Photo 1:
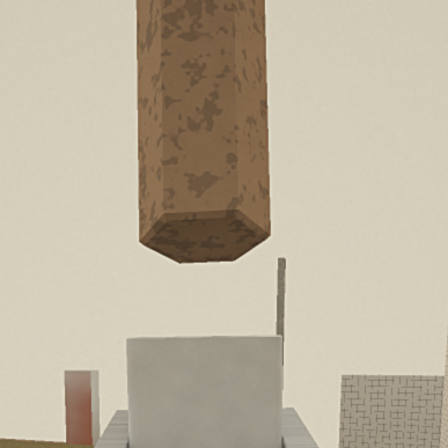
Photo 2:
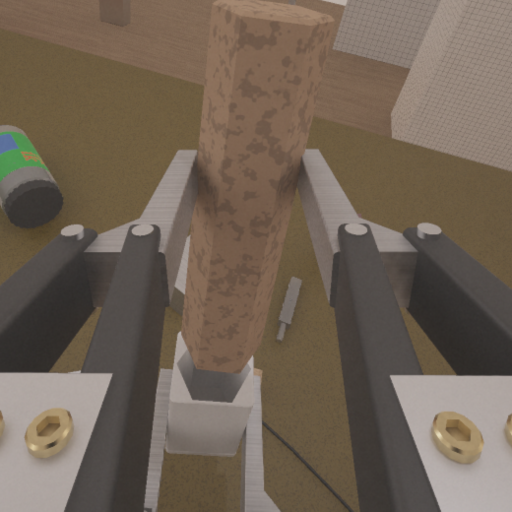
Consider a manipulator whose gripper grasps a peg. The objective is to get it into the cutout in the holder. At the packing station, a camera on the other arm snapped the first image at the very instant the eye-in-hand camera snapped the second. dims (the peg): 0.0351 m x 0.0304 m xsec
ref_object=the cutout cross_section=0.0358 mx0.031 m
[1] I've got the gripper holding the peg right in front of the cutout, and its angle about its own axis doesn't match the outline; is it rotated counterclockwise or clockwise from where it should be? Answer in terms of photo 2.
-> It's rotated 3.0° clockwise from where it should be.
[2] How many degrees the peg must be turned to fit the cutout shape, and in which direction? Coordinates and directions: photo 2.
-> 3.0° counterclockwise
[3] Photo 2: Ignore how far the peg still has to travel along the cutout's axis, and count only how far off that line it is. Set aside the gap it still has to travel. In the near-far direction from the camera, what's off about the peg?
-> It's too near the camera.
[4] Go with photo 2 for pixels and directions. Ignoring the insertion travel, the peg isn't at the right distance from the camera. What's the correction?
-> Move it farther from the camera.
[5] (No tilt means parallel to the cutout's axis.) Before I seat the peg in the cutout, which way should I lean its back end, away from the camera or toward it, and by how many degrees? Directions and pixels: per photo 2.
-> Toward the camera, by 9.1 degrees.
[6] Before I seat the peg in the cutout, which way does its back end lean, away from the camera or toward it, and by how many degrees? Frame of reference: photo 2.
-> Away from the camera, by 9.1 degrees.
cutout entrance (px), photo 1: [204, 339]
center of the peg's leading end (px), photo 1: [204, 243]
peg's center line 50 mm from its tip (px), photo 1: [201, 61]
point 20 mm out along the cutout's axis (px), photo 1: [203, 264]
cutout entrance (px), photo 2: [214, 366]
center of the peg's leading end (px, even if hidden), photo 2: [220, 341]
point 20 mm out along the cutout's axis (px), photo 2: [218, 344]
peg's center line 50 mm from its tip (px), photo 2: [234, 253]
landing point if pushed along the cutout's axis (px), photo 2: [214, 368]
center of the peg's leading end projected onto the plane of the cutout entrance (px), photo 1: [205, 339]
